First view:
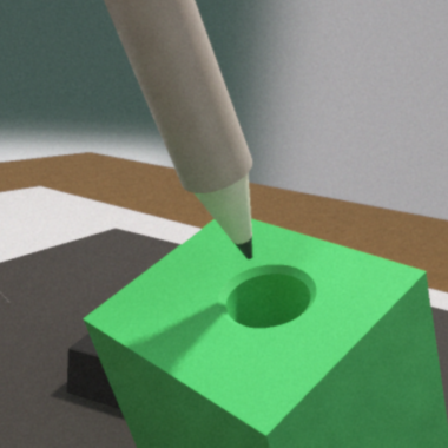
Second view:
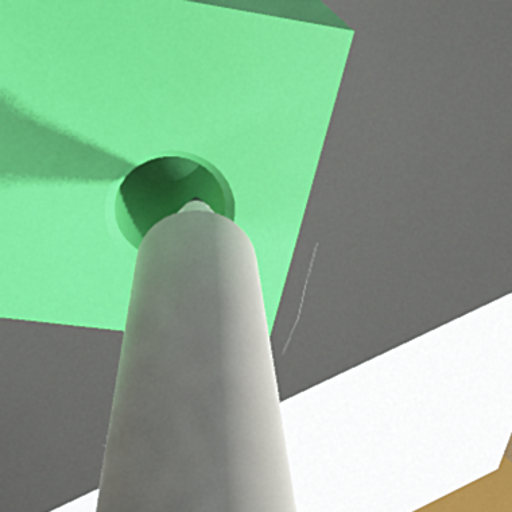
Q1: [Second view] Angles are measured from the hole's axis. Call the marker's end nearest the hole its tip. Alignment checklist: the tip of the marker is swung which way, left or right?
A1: right

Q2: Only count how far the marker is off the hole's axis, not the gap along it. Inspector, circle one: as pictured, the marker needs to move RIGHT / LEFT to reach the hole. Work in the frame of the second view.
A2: Left

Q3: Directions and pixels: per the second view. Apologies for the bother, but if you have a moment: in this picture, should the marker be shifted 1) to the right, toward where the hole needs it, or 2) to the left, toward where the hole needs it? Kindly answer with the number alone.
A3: 2

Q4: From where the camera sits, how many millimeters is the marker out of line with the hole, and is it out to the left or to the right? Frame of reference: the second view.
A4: 5 mm, to the right

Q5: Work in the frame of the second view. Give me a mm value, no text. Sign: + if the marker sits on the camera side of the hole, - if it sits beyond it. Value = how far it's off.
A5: 5

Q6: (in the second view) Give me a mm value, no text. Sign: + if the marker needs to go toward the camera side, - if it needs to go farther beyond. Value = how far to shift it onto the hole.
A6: -5

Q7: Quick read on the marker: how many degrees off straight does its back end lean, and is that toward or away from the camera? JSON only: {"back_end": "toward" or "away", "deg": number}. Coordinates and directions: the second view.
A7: {"back_end": "toward", "deg": 4}

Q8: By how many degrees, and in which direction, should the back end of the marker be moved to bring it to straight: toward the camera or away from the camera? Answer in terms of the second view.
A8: 4°, away from the camera

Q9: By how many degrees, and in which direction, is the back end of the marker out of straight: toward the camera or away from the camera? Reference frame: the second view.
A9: 4°, toward the camera
